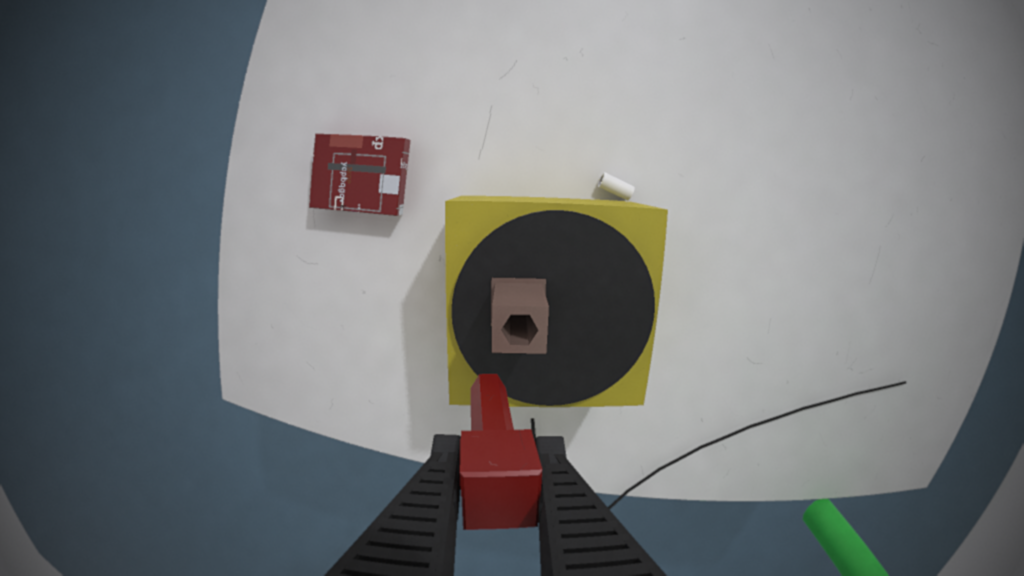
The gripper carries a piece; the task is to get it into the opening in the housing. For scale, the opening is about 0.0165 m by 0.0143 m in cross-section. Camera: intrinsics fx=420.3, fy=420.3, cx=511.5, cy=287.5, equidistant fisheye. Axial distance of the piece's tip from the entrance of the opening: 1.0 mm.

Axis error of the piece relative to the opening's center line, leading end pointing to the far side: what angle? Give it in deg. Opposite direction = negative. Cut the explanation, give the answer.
3.6
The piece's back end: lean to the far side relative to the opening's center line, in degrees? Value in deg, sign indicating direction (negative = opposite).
-3.6
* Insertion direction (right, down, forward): [0.00, -0.25, 0.97]
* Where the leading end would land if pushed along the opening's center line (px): [488, 387]
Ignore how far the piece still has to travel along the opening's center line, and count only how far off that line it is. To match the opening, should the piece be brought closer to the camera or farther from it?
Closer
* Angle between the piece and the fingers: 16.4 degrees
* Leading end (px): [488, 388]
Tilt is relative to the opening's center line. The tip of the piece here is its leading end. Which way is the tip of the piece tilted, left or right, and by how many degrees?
Left, 5.2 degrees
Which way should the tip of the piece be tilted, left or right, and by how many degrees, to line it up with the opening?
Right, 5.2 degrees
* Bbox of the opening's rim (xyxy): [502, 314, 537, 345]
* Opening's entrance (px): [519, 330]
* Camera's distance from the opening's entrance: 18.3 cm
